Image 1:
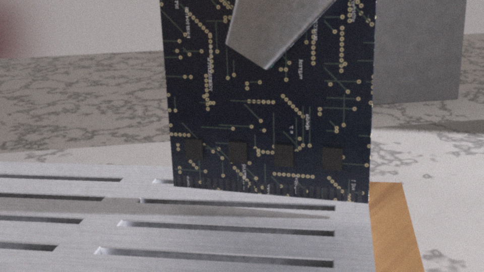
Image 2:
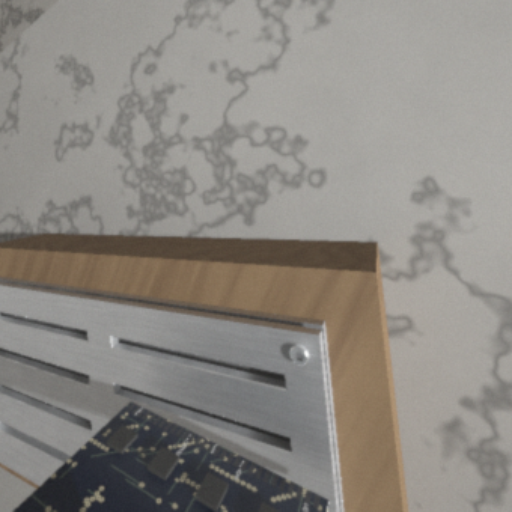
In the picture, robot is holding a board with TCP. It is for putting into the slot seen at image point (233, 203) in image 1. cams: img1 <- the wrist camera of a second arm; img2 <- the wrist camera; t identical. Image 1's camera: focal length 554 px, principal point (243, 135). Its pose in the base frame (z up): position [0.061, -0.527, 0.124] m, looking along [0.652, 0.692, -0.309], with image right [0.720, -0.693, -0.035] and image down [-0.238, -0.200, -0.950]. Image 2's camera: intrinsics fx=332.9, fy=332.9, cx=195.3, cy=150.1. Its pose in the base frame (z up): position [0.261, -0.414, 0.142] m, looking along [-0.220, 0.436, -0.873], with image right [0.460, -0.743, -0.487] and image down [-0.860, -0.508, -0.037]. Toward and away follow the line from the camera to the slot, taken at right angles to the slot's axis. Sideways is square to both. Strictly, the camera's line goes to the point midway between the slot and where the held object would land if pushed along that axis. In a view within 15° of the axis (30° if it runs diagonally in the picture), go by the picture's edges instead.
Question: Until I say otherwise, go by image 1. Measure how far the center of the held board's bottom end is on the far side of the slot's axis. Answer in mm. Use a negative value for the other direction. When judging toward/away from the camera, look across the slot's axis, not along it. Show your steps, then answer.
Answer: Image 1: leading end at (266, 193), slot at (233, 203)
Image 2: leading end at (214, 445), slot at (189, 413)
Let g be the gap along the axis, d the offset away from image 1's camera, and s the offset to the right in image 1
s ≈ 10.3 mm
In image 1 it looks 2.5 mm out along the axis: 0.91 g + 0.42 d - 0.01 s = 2.5
In image 2 it looks 0.1 mm out along the axis: 0.71 g - 0.46 d - 0.53 s = 0.1
Solving: g = 4.9 mm, d = -4.5 mm
Final answer: -4.5
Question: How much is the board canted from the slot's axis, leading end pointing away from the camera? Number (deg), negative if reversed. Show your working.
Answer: Leading end at (266, 193)
30 mm back along its center line: (264, 97)
If it were straight, that would be at (264, 97)
The difference has a component of 0.2 px away from the camera
At about 0.86 px/mm, that's 0.2 / 0.86 = 0.2 mm
Its tail end leans asin(0.2 / 30) = 0° that way
Final answer: 0
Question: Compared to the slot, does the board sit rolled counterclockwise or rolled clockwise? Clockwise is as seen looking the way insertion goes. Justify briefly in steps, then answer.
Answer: Across its leading end, its midline runs from (177, 186) to (365, 202)
Matched to the slot, that would run from (173, 190) to (365, 197)
So it's rolled about 7° clockwise
Final answer: clockwise
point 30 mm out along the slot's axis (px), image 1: (229, 111)
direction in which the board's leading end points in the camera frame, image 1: [0.03, 0.95, 0.30]
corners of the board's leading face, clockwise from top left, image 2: (133, 401), (324, 496), (324, 503), (133, 406)
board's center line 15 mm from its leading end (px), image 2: (187, 490)
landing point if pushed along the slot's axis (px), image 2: (221, 432)
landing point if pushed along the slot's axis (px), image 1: (267, 208)
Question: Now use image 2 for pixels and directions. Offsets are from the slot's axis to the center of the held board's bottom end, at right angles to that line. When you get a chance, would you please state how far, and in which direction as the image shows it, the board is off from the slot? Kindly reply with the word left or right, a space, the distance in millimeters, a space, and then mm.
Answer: right 10.3 mm
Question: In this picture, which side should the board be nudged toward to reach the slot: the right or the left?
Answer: It should be nudged toward the left.
